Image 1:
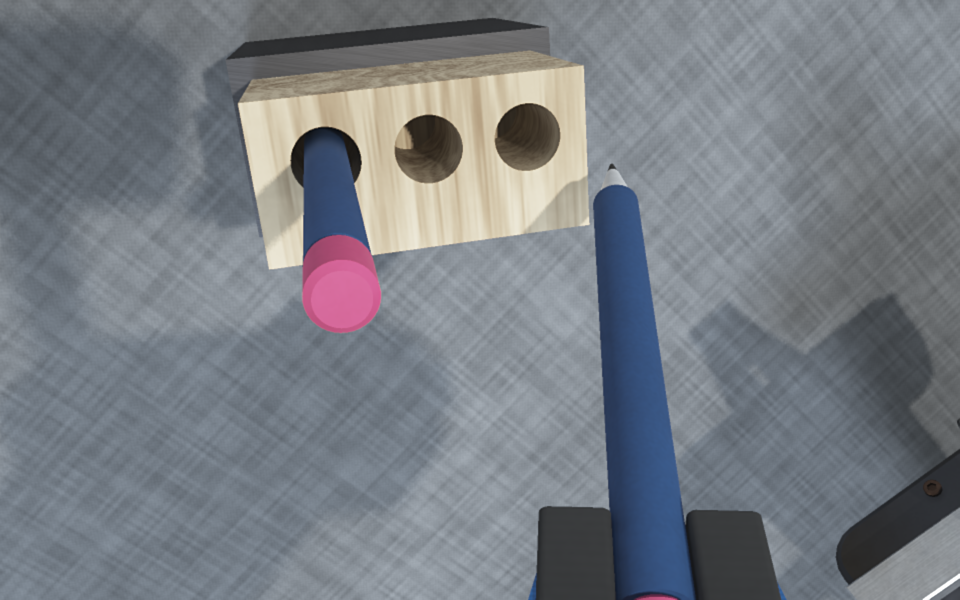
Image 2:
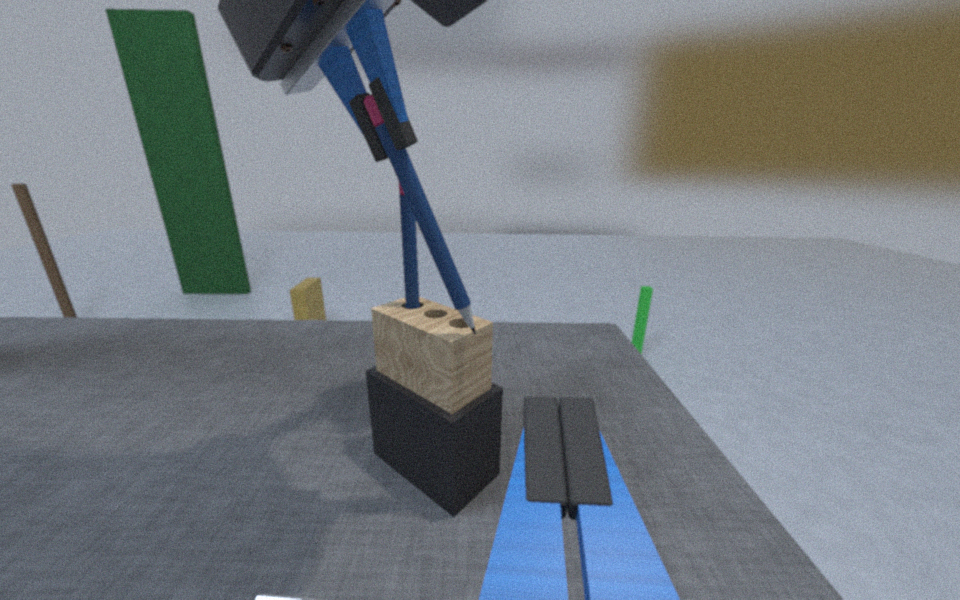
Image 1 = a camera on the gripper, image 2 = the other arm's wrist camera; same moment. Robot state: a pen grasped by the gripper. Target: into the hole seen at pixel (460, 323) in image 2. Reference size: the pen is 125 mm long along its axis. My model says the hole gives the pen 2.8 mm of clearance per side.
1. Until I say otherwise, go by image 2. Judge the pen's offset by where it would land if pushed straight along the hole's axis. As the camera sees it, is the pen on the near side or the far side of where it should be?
the near side
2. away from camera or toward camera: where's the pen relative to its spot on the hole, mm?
toward camera, 18.4 mm
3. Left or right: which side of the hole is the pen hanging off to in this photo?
right
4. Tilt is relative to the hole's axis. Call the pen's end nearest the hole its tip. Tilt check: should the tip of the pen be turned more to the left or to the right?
left
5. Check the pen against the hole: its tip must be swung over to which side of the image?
Left
